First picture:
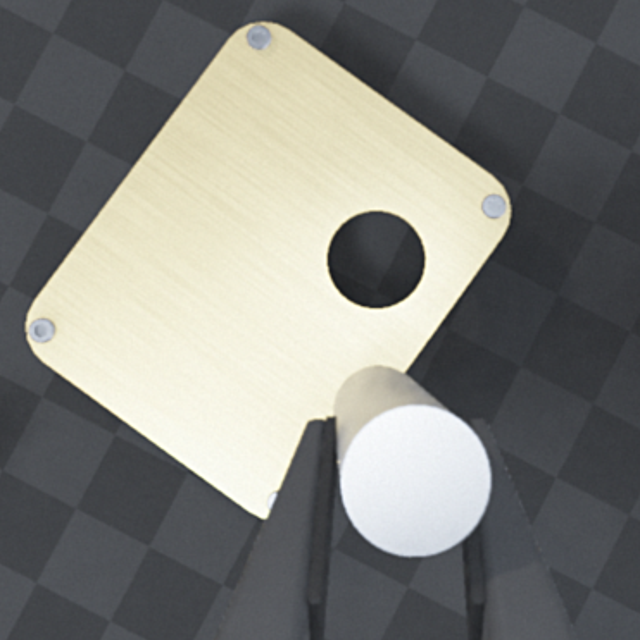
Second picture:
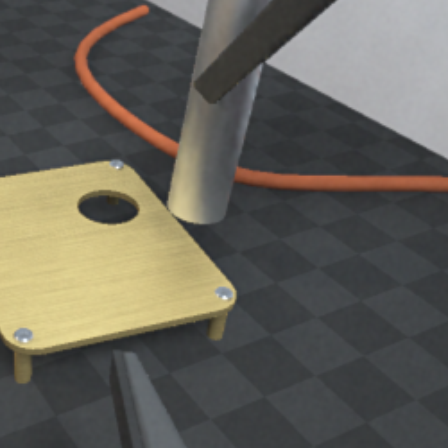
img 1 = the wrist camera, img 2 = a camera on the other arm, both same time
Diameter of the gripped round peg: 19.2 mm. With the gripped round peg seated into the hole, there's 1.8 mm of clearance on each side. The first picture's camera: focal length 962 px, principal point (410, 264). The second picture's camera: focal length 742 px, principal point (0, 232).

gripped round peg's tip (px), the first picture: (378, 410)
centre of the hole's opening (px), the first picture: (376, 259)
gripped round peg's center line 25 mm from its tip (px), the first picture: (386, 425)
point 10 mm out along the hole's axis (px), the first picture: (375, 257)
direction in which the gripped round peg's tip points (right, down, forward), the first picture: [-0.09, 0.04, 0.99]
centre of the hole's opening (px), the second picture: (108, 206)
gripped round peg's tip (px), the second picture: (196, 208)
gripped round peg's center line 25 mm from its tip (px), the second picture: (211, 141)
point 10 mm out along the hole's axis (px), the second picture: (110, 183)
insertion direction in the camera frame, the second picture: [0.00, 0.81, 0.59]
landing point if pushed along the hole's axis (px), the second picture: (190, 237)
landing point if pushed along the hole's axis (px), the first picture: (379, 404)

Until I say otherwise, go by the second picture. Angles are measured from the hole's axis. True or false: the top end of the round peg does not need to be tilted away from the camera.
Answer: True

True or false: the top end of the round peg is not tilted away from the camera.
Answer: False

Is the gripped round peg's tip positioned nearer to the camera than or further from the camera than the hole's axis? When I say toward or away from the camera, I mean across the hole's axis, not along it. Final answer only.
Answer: nearer

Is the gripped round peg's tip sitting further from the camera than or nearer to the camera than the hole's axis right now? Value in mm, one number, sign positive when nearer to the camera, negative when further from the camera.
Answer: 12.5

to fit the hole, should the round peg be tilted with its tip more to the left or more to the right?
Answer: right

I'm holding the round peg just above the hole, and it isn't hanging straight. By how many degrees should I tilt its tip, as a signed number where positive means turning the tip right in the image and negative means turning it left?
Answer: 2°

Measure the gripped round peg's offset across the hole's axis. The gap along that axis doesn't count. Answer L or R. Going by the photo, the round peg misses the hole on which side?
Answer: R

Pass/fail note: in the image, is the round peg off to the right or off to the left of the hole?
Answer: Off to the right

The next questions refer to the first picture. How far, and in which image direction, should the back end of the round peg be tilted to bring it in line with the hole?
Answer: 5° to the left

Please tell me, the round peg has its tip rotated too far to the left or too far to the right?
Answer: Too far to the left.
